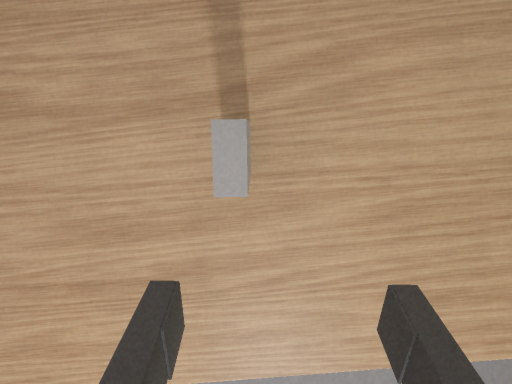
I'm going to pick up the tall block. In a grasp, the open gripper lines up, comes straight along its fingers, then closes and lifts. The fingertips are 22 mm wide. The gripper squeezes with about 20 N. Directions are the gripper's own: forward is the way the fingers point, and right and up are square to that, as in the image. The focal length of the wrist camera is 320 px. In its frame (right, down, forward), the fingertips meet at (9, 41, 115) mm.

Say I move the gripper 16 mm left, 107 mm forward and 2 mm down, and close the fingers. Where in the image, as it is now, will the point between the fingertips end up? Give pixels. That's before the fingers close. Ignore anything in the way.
(247, 184)

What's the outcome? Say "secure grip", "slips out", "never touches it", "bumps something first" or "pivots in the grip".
secure grip

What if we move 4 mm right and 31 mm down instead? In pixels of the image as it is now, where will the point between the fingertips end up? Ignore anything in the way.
(287, 363)

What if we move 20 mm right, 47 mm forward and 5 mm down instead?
(315, 241)
